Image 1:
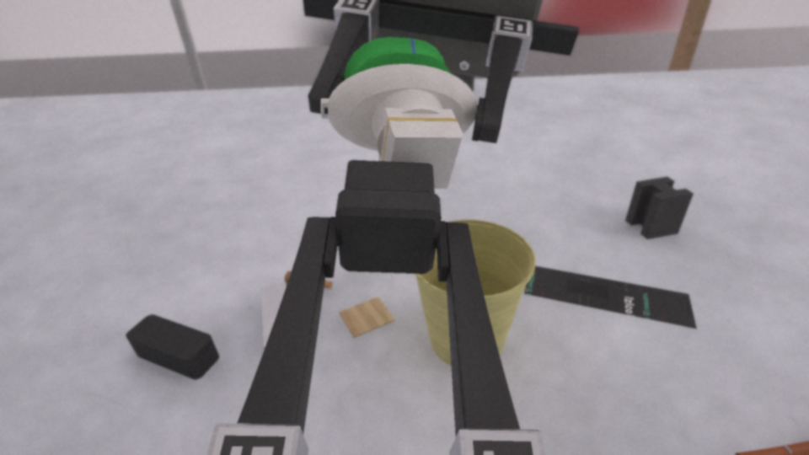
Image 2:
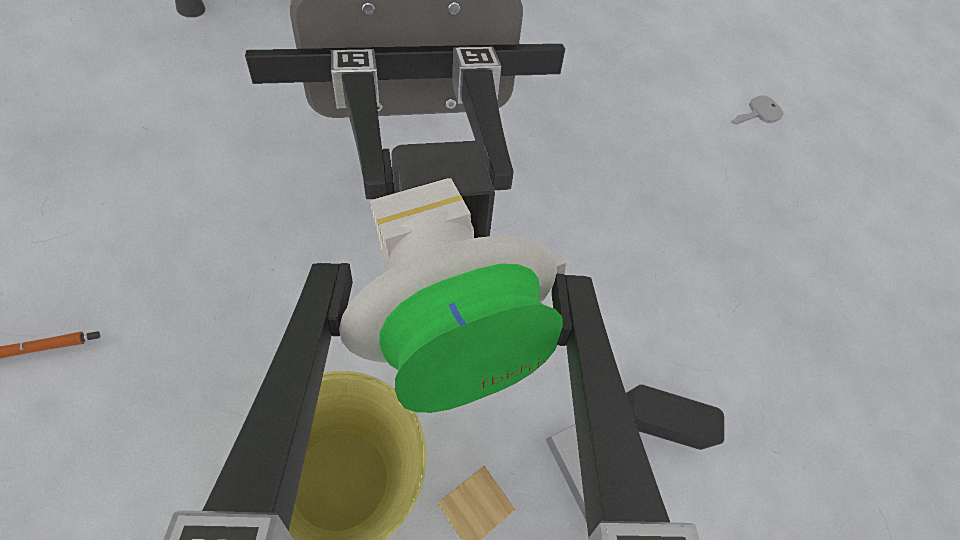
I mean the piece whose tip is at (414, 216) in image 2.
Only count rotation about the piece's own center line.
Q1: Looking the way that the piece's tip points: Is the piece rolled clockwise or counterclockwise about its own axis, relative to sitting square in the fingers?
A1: counterclockwise
